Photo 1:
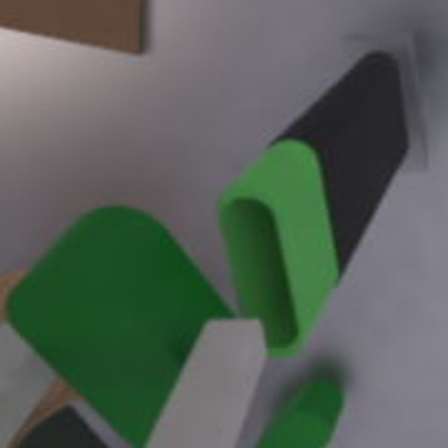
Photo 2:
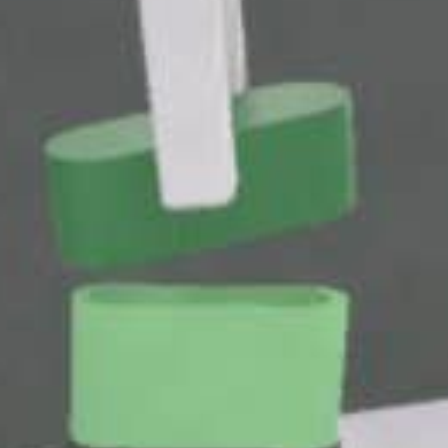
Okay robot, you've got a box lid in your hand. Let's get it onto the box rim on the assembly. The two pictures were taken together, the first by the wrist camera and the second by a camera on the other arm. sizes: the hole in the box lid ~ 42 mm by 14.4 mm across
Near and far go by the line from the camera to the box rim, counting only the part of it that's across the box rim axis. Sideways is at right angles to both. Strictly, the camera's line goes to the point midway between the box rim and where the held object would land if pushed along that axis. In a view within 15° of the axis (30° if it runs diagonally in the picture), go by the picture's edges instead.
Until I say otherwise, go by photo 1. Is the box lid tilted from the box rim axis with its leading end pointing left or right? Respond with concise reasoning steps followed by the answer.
Leading end at (167, 298)
10 mm back along its center line: (142, 341)
If it were straight, that would be at (133, 335)
The difference has a component of 10.6 px right
At about 5.69 px/mm, that's 10.6 / 5.69 = 1.9 mm
Its back end leans asin(1.9 / 10) = 11° that way, so its leading end points left
Answer: Left
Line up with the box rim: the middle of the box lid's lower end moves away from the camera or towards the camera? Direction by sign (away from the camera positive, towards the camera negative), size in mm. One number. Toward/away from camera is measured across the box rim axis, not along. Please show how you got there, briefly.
Photo 1: leading end at (167, 298), box rim at (260, 275)
Photo 2: leading end at (208, 226), box rim at (209, 295)
Let g be the gap along the axis, d the offset away from photo 1's camera, and s the offset to the right in photo 1
s ≈ -11.3 mm
In photo 1 it looks 12.0 mm out along the axis: 0.69 g + 0.73 d + 0.04 s = 12.0
In photo 2 it looks 10.4 mm out along the axis: 0.97 g + 0.15 d - 0.18 s = 10.4
Solving: g = 7.0 mm, d = 10.4 mm
Answer: -10.4
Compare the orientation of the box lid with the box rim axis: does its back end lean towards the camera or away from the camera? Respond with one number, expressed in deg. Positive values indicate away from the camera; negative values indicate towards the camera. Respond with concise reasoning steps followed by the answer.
Leading end at (167, 298)
10 mm back along its center line: (142, 341)
If it were straight, that would be at (133, 335)
The difference has a component of 0.8 px away from the camera
At about 4.36 px/mm, that's 0.8 / 4.36 = 0.2 mm
Its back end leans asin(0.2 / 10) = 1° that way, so its leading end points towards the camera
Answer: 1
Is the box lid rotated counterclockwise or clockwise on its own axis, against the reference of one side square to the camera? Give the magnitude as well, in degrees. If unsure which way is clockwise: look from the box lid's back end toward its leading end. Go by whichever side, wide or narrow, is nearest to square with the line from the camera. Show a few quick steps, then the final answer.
Across its leading end, its midline runs from (92, 209) to (231, 375)
Square to the camera, that would run from (44, 250) to (278, 342)
So it's rolled about 35° clockwise
Answer: 35° clockwise
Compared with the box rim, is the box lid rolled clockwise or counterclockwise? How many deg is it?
16° counterclockwise
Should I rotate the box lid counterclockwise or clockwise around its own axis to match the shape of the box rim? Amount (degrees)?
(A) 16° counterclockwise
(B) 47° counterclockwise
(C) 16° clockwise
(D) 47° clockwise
C
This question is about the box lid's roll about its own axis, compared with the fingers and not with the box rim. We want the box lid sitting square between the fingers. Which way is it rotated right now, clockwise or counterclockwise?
Right now it's rotated counterclockwise, by 24°.
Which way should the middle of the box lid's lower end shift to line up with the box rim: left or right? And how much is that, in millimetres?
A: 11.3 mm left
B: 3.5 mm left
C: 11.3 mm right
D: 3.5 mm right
C
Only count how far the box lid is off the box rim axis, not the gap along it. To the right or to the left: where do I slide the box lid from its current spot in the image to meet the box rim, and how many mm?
To the right, 11.3 mm
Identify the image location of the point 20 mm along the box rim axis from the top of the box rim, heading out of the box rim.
(207, 349)
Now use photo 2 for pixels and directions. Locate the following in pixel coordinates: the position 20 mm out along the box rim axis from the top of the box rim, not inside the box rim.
(215, 156)
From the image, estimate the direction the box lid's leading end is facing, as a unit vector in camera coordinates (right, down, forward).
[0.14, 0.85, 0.50]
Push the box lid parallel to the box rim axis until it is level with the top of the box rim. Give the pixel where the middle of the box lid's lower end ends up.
(207, 271)
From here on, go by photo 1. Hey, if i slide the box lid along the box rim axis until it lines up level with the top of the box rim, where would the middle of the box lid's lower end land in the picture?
(188, 276)
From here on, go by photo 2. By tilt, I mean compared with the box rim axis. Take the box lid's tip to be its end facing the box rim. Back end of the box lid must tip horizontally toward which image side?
Right
